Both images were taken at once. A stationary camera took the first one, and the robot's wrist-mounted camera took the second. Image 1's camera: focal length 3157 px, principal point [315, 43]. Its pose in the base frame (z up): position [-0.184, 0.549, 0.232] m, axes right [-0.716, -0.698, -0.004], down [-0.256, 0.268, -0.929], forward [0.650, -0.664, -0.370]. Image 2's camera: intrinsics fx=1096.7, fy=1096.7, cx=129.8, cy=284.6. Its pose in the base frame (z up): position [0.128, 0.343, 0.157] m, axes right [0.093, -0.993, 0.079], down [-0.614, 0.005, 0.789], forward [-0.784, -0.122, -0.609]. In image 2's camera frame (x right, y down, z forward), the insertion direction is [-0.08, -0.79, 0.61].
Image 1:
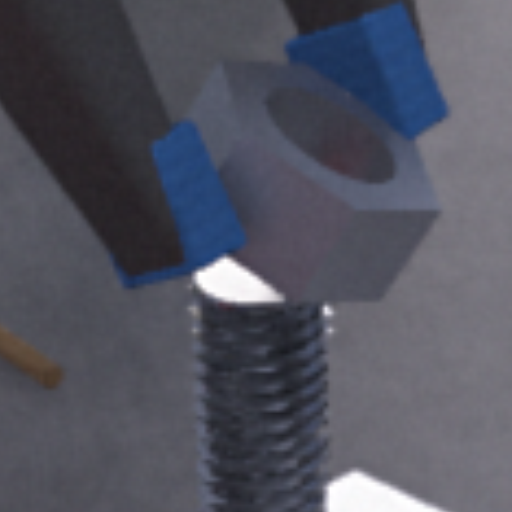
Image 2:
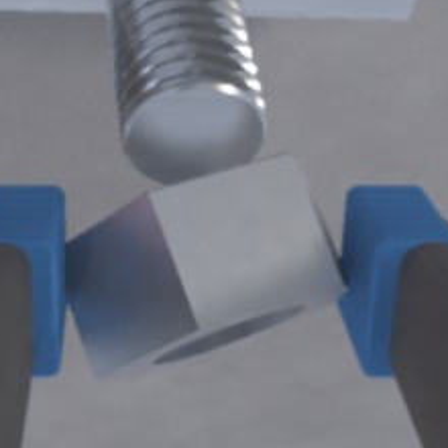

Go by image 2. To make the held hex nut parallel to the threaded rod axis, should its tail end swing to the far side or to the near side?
Near side
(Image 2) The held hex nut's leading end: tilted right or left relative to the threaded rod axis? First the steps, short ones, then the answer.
Leading end at [183, 213]
10 mm back along its center line: [217, 302]
If it were straight, that would be at [194, 289]
The difference has a component of 20.4 px right
At about 9.99 px/mm, that's 20.4 / 9.99 = 2.0 mm
Its tail end leans asin(2.0 / 10) = 12° that way, so its leading end points left
Answer: Left
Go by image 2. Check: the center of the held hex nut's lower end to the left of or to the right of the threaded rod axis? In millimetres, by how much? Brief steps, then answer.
Leading end at [183, 213], threaded rod at [195, 140]
Gap along the axis ≈ 7.4 mm
Pushed straight on, it lands at [176, 162]
Its miss has a component of 22.4 px left
Scale that way ≈ 9.38 px/mm
Offset = 22.4 / 9.38 = 2.4 mm
Answer: 2.4 mm left
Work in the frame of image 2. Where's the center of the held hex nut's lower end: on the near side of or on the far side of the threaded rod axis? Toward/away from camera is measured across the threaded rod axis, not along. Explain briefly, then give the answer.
Image 2: leading end at [183, 213], threaded rod at [195, 140]
Image 1: leading end at [270, 228], threaded rod at [260, 274]
Let g be the gap along the axis, d the offset away from image 2's camera, and s the offset to the right in image 2
s ≈ -2.4 mm
In image 2 it looks 7.2 mm out along the axis: 0.71 g + 0.7 d + 0.01 s = 7.2
In image 1 it looks 5.1 mm out along the axis: 0.9 g - 0.23 d + 0.37 s = 5.1
Solving: g = 7.4 mm, d = 2.8 mm
Answer: Far side
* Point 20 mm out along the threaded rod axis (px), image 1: [258, 112]
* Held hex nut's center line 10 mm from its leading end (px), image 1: [314, 159]
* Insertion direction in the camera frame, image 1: [0.00, 0.93, 0.37]
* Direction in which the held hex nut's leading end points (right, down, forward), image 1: [-0.50, 0.78, 0.38]
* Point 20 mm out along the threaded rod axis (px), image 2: [219, 290]
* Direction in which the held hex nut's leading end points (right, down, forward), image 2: [-0.34, -0.93, 0.17]
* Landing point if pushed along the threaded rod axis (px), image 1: [270, 287]
